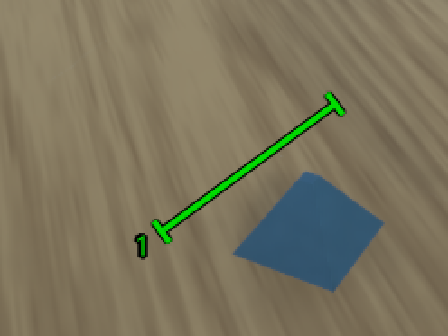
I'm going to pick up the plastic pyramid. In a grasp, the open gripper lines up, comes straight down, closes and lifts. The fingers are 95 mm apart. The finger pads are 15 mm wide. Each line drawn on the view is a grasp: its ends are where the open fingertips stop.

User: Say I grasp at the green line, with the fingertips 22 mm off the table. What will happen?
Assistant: The fingers miss it, and close on air.
